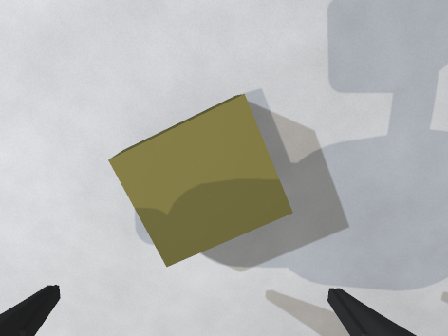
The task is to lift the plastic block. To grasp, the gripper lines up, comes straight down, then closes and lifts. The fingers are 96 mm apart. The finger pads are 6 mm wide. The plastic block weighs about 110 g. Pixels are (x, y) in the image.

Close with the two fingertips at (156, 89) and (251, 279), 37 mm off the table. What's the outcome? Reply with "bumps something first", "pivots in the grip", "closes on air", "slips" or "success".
closes on air
